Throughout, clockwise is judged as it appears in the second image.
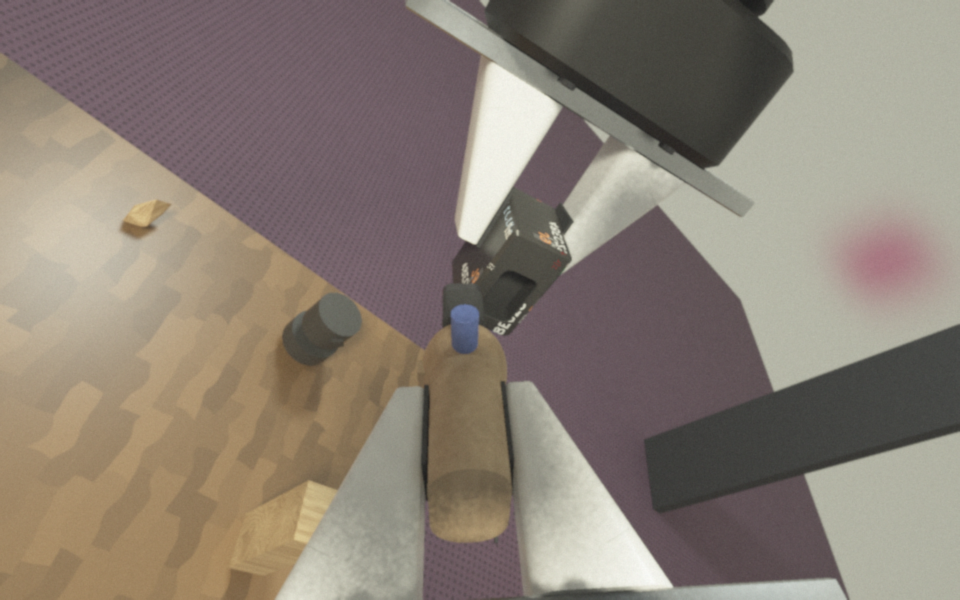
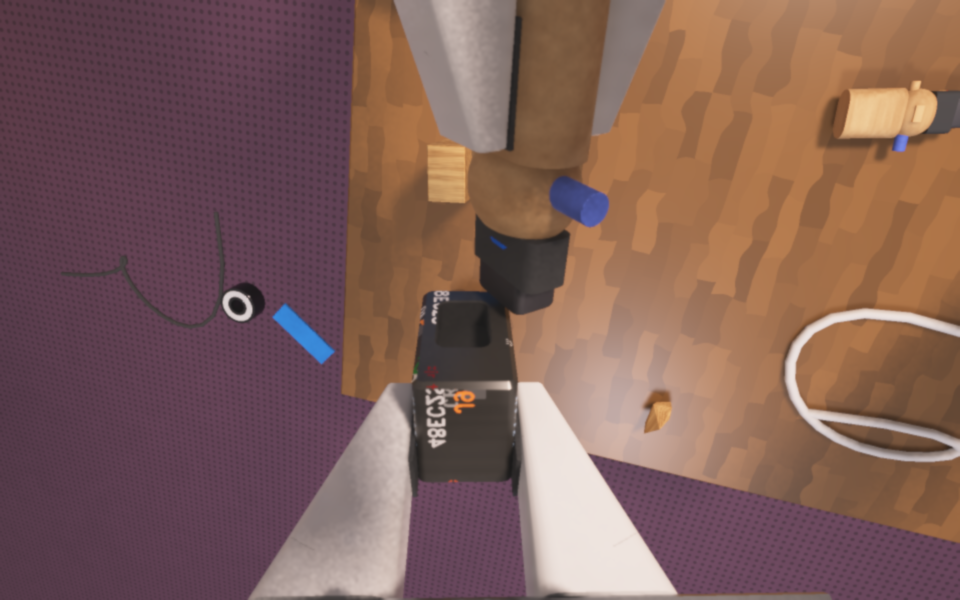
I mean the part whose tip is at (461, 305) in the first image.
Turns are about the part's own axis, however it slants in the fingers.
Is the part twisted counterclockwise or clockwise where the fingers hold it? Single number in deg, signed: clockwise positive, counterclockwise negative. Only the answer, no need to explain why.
2
